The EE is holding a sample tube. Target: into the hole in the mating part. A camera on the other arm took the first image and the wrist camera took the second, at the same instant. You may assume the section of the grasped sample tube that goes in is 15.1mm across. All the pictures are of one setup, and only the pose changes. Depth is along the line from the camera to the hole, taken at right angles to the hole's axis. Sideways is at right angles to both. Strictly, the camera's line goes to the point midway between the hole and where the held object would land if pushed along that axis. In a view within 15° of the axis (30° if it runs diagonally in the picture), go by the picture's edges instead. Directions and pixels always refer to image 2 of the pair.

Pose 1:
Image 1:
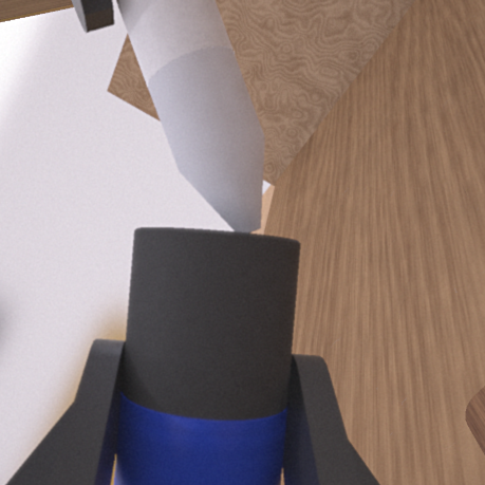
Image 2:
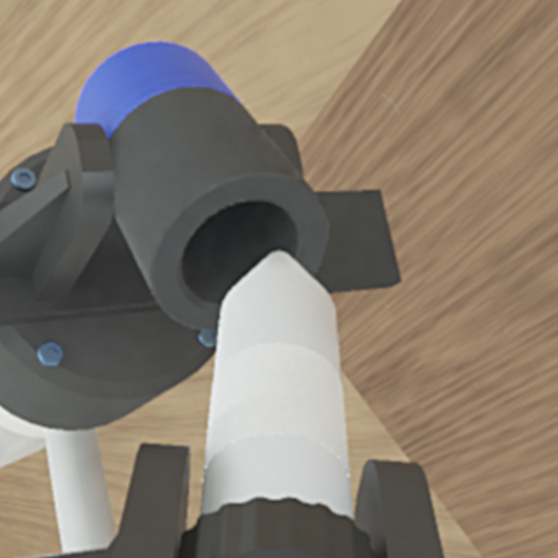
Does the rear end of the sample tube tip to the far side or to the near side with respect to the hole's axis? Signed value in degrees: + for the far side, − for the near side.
-17
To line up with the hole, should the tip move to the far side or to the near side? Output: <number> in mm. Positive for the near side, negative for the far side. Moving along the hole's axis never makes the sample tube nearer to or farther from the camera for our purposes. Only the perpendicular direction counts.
3.7
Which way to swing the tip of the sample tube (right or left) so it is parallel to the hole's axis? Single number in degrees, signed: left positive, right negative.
19
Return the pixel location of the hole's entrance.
(243, 258)

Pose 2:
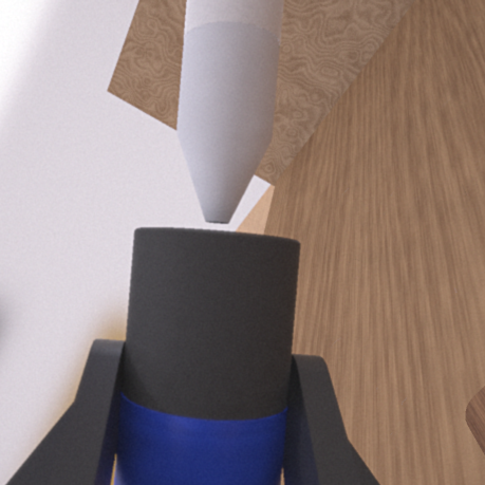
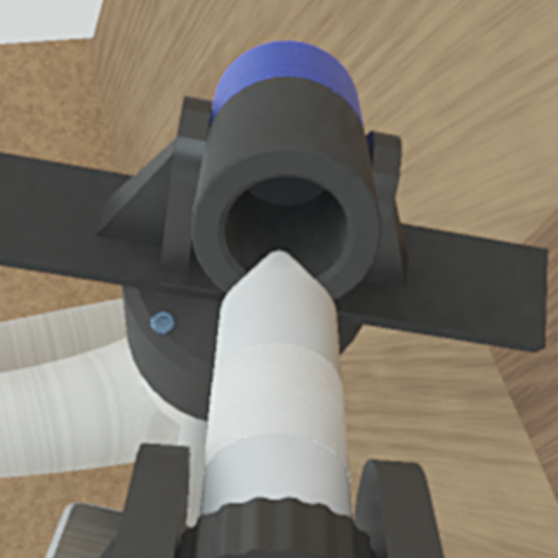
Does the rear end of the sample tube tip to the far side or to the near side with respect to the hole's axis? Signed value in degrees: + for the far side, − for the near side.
0
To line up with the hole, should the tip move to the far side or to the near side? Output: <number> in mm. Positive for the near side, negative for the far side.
3.4
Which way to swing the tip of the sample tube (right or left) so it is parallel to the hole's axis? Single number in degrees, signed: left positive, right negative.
0
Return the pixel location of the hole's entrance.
(286, 235)

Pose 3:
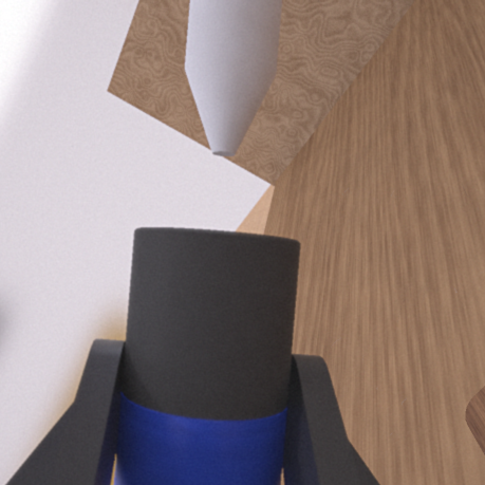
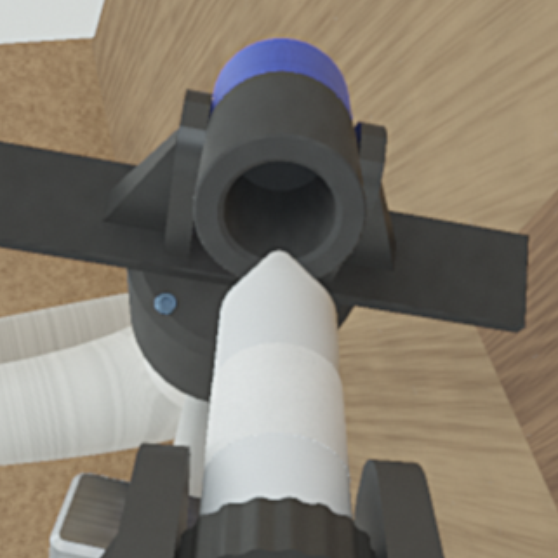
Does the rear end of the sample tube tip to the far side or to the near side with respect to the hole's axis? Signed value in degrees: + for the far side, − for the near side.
0
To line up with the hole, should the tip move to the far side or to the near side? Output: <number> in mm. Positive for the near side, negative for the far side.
0.0
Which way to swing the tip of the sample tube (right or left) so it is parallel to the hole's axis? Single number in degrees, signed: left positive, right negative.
0
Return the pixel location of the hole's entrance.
(279, 215)

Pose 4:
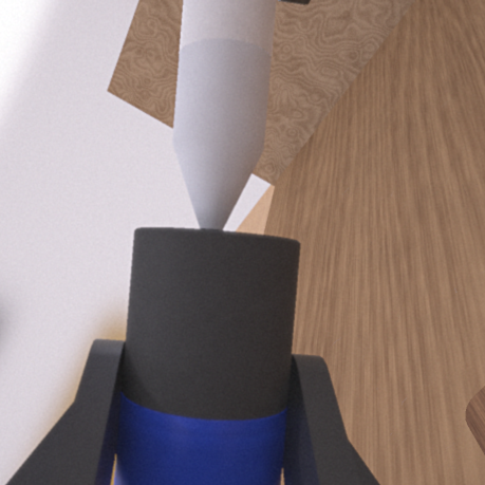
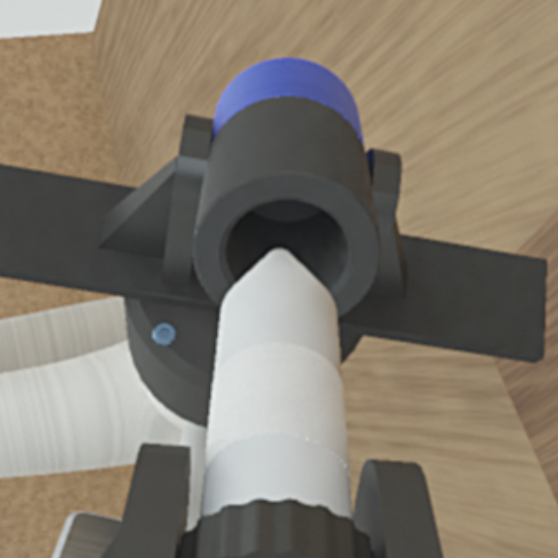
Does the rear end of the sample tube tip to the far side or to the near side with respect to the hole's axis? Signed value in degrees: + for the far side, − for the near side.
0
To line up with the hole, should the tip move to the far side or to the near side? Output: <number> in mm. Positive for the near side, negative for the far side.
-0.1
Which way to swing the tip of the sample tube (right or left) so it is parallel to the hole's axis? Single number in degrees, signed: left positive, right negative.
0
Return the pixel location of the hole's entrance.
(286, 257)
